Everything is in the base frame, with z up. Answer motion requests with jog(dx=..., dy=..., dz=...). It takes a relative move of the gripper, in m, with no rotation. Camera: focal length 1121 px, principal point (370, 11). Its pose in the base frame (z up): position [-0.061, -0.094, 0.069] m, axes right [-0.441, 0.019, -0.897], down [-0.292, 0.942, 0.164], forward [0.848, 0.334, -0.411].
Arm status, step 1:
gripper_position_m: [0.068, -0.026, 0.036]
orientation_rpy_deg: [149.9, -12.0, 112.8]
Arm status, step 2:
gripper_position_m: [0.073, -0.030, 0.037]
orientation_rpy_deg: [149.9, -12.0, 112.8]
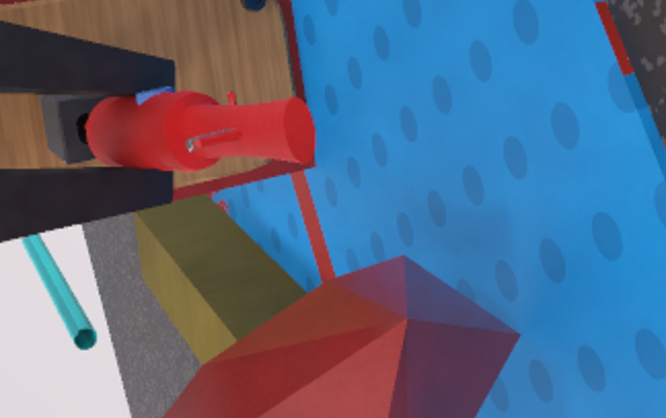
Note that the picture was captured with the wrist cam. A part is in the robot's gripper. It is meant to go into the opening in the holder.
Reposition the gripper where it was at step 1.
jog(dx=-0.005, dy=0.004, dz=-0.001)
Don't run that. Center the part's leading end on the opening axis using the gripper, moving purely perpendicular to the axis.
jog(dx=0.000, dy=0.000, dz=0.000)
